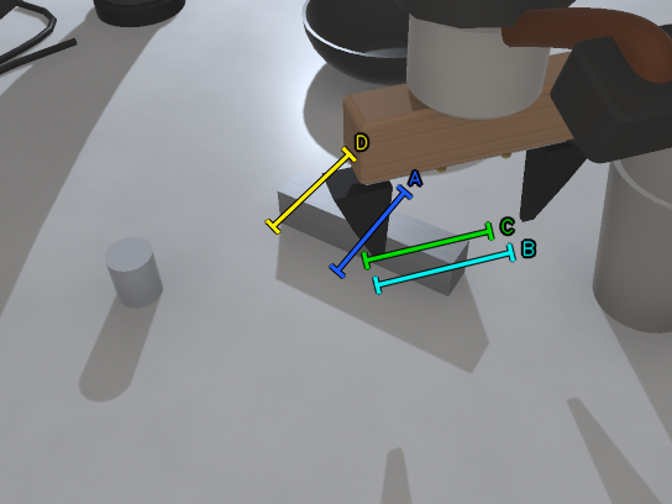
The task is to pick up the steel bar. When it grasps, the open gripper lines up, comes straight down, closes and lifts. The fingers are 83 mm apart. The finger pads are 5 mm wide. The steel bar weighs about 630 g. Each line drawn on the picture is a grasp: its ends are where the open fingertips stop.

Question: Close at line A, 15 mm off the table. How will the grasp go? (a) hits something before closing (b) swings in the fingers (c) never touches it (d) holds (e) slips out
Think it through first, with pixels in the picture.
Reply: Open fingertips: (337, 271) and (404, 192)
Way in: clear.
The fingers overlap it by 14 mm from their tips.
Width at the pads: 22 mm
Once gripped, the pads press on it head-on.
Weight: about 630 g
Center of mass: (368, 230), 2 mm horizontally from the middle of where it's gripped
The pads can hold that.
Answer: d
